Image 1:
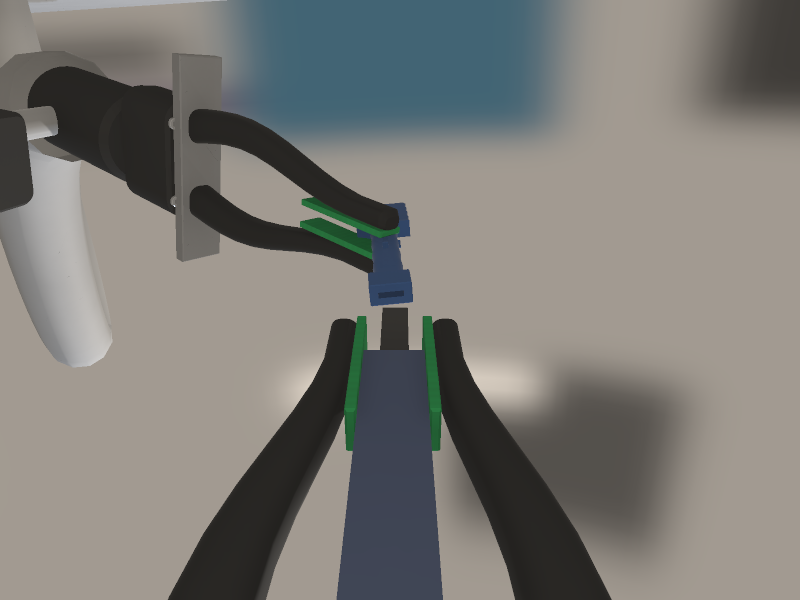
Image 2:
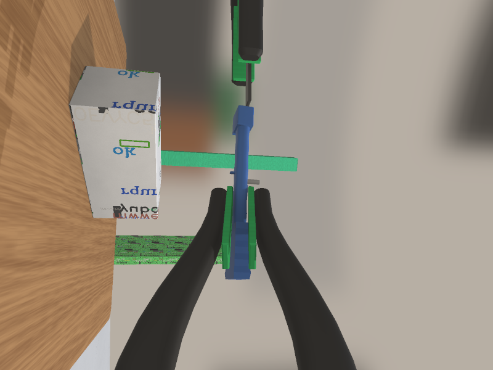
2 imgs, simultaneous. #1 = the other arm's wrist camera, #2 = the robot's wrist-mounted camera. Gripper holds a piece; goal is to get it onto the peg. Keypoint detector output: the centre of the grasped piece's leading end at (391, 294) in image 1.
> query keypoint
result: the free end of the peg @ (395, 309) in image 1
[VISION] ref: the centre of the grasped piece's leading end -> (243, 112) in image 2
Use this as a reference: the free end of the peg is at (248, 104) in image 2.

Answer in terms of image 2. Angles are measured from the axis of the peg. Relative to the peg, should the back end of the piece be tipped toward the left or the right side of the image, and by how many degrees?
Toward the right side, 2 degrees
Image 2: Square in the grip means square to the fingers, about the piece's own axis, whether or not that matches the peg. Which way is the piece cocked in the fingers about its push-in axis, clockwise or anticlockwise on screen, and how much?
clockwise, 13°
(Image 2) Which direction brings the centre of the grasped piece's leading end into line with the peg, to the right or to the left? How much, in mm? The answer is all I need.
Right, 2.3 mm
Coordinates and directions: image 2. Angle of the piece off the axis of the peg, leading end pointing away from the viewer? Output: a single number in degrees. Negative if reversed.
4
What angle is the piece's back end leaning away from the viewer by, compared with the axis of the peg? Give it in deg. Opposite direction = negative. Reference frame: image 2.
-4
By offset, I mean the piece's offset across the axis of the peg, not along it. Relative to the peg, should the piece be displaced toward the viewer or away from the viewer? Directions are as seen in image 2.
Away from the viewer
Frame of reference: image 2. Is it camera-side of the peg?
Yes.
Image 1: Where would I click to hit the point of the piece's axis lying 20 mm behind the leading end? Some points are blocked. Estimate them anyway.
(387, 265)
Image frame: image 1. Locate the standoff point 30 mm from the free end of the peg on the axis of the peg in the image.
(395, 268)
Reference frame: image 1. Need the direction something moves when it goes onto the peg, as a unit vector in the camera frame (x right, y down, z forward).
[0.00, 0.43, -0.90]
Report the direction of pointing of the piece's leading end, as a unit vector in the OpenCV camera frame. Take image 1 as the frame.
[0.07, 0.47, -0.88]
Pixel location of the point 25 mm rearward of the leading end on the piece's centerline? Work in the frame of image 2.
(241, 165)
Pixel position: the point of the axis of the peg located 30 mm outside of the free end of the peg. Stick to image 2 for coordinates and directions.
(248, 169)
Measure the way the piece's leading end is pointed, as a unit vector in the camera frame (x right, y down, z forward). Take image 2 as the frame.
[0.03, -0.96, 0.28]
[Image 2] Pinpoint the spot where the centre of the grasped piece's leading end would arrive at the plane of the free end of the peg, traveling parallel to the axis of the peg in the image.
(243, 102)
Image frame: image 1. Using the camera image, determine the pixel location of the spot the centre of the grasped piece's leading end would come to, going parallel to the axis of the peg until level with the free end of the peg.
(390, 301)
